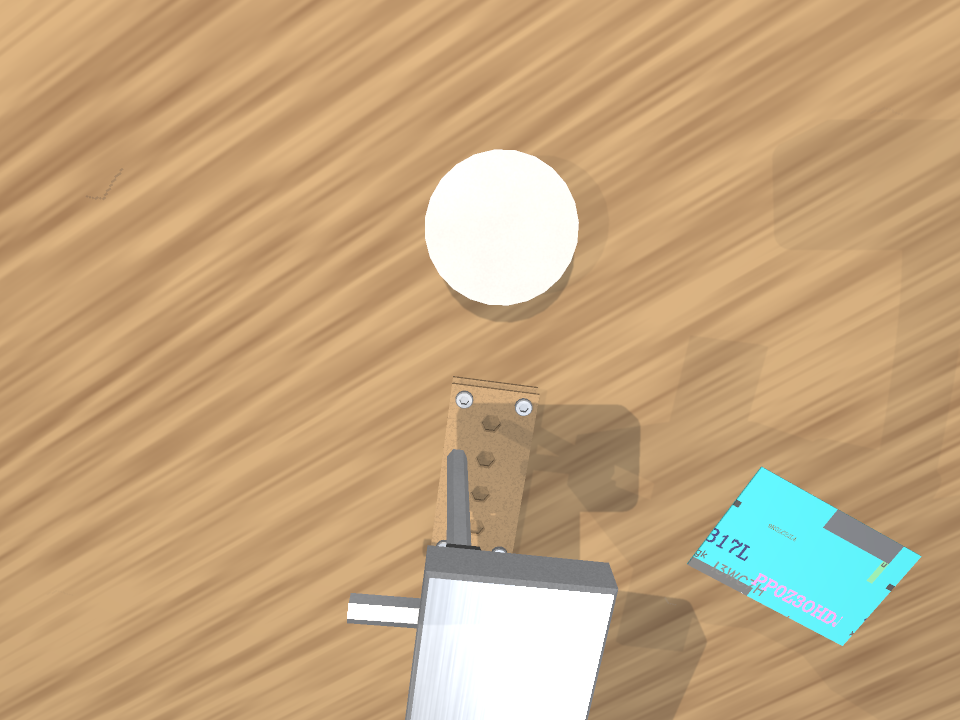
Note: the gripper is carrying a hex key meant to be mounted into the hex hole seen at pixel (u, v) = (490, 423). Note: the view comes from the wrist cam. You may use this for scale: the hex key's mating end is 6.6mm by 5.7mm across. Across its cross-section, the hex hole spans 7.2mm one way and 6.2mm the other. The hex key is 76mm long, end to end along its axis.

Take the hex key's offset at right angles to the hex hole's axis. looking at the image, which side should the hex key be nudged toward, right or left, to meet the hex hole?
right

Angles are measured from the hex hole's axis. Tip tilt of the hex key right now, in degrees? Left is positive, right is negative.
+3°

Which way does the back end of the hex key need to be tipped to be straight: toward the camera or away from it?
The back end needs to be tipped toward the camera.

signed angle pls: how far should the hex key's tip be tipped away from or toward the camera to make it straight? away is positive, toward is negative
+5°

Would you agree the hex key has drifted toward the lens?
Yes

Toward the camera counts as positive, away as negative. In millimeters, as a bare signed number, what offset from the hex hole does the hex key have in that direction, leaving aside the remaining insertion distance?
5.9

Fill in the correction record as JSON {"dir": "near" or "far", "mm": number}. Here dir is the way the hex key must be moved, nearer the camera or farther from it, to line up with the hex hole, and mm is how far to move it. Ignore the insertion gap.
{"dir": "far", "mm": 5.9}
